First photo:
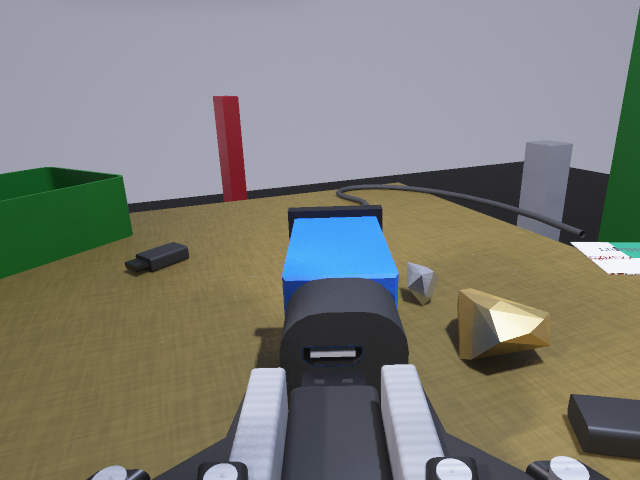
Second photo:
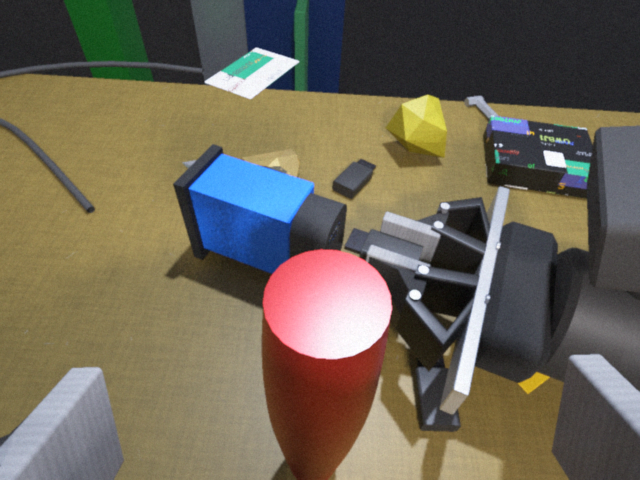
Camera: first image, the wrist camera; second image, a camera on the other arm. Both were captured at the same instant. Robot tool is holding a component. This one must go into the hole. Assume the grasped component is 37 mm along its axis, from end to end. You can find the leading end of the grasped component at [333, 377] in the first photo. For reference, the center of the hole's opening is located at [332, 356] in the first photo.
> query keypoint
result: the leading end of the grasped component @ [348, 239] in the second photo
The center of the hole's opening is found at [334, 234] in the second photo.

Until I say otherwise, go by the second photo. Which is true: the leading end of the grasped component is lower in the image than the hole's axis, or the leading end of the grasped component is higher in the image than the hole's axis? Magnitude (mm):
0.1 mm lower
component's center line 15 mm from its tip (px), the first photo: [334, 424]
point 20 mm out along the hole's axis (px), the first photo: [334, 412]
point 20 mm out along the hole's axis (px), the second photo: [369, 246]
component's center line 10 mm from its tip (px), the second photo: [366, 245]
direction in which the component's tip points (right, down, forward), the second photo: [-0.92, -0.32, 0.23]
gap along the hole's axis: 8.2 mm
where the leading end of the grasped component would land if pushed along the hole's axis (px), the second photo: [334, 234]
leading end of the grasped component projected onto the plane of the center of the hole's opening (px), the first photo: [332, 357]
